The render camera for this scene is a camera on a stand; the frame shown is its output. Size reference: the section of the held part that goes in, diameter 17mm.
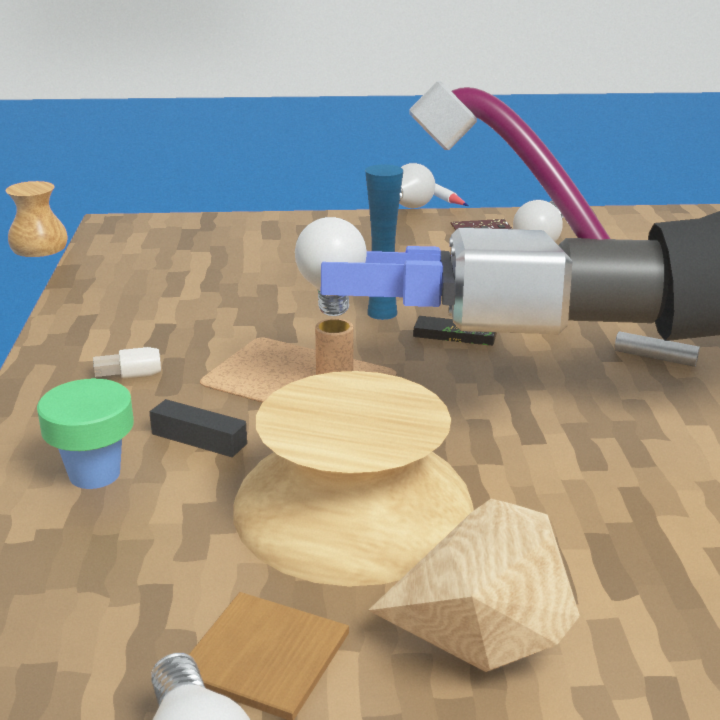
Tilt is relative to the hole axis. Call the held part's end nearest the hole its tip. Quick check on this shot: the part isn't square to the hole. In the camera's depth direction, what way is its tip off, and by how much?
Away from the camera, 20°
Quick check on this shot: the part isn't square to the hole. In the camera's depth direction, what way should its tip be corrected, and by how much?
Toward the camera, 20°
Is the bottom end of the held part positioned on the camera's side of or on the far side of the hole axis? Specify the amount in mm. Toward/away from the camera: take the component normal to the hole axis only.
10 mm to the camera's side
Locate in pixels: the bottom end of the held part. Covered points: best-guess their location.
(334, 306)
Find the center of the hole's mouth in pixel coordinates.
(334, 326)
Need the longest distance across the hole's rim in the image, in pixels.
31
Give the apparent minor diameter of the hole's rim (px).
14
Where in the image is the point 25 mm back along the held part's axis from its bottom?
(331, 272)
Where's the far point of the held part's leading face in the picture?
(333, 296)
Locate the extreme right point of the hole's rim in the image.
(349, 326)
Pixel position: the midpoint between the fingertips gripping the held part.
(324, 271)
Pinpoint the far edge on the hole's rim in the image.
(334, 319)
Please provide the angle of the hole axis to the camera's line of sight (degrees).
64
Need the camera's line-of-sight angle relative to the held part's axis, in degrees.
46
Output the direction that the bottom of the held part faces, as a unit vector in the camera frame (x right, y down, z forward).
[0.03, 0.67, 0.74]
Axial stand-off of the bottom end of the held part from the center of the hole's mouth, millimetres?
17 mm
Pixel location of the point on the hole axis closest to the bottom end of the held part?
(333, 299)
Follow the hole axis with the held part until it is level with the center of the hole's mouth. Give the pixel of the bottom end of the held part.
(334, 333)
